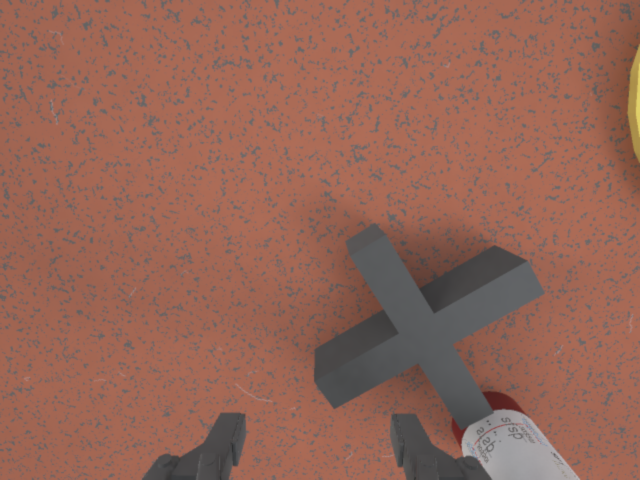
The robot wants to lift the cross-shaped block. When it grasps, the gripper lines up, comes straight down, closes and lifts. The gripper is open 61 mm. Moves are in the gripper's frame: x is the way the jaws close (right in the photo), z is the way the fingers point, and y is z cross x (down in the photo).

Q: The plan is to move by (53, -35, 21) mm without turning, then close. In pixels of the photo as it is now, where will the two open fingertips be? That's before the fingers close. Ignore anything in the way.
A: (367, 325) and (499, 326)

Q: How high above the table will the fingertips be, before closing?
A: 24 mm

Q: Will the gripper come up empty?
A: No

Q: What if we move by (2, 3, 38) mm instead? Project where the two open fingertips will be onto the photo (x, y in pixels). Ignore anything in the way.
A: (264, 376) and (379, 377)

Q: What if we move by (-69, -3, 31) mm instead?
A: (123, 372) and (242, 373)
